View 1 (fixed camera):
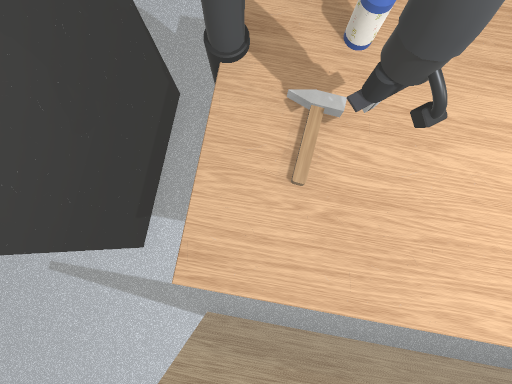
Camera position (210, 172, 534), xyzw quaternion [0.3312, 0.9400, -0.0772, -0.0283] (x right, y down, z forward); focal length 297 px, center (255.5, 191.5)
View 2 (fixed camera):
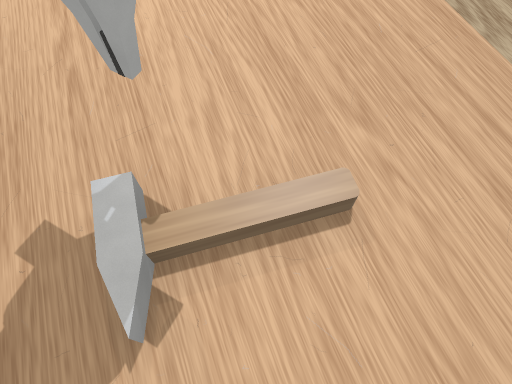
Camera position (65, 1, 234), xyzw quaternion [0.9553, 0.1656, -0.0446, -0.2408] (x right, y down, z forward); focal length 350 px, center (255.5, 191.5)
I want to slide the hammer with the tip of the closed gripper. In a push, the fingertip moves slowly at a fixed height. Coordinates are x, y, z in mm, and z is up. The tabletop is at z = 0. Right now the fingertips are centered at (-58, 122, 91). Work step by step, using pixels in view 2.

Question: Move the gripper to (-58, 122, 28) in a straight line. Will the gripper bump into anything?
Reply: Path of the gripper's tip: (126, 71) to (155, 139)
Height above the table: 91 mm to 28 mm
Nothing is in the way.
Answer: No
